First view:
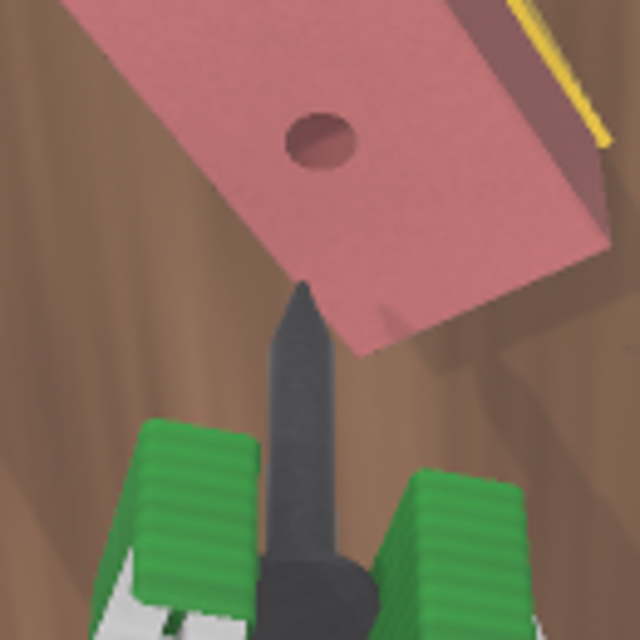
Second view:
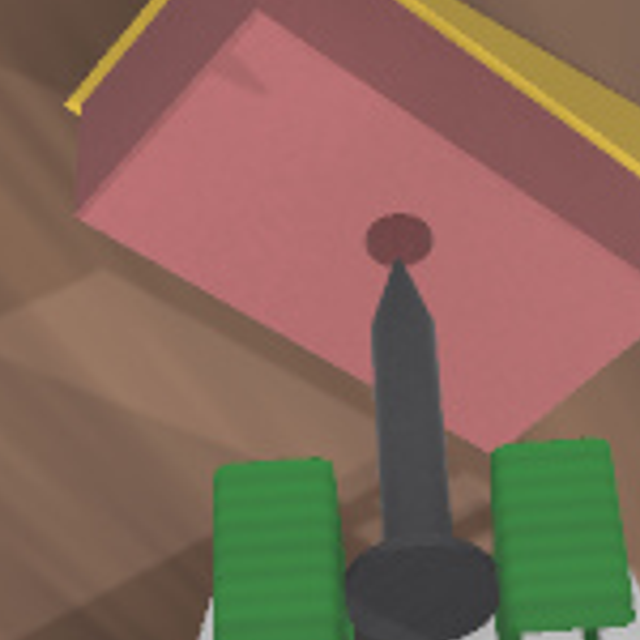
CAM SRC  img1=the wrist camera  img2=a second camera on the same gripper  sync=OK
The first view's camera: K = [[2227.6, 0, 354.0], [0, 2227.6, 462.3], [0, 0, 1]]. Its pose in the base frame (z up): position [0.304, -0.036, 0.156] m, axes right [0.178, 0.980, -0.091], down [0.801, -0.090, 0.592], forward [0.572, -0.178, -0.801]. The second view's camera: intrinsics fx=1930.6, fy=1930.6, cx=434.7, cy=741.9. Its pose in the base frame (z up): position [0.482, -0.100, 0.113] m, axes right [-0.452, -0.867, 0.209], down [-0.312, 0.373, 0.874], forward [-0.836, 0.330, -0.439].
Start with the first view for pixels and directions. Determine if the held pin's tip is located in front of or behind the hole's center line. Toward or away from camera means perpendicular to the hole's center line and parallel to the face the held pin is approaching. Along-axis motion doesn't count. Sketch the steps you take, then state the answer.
The first view: tip at [302, 283], hole at [321, 142]
The second view: tip at [398, 262], hole at [398, 241]
Let g be the gap along the axis, d the offset away from the first view's camera, and s the offset to the right in the first view
s ≈ -1.3 mm
In the first view it looks 9.7 mm out along the axis: 0.62 g + 0.79 d + 0.01 s = 9.7
In the second view it looks 1.4 mm out along the axis: 0.66 g - 0.73 d + 0.19 s = 1.4
Solving: g = 8.6 mm, d = 5.5 mm
Answer: behind
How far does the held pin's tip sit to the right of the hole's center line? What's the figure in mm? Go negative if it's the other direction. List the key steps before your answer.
Tip at [302, 283], hole at [321, 142]
Gap along the axis ≈ 8.7 mm
Pushed straight in, it lands at [302, 203]
Its miss has a component of 18.1 px to the left
Scale that way ≈ 13.99 px/mm
Offset = 18.1 / 13.99 = 1.3 mm
Answer: -1.3
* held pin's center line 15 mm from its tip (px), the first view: [301, 437]
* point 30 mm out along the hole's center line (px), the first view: [321, 447]
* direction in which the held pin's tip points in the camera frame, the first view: [-0.01, -0.72, 0.69]
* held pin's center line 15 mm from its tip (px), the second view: [409, 420]
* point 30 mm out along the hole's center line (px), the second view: [421, 551]
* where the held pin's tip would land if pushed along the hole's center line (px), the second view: [392, 179]
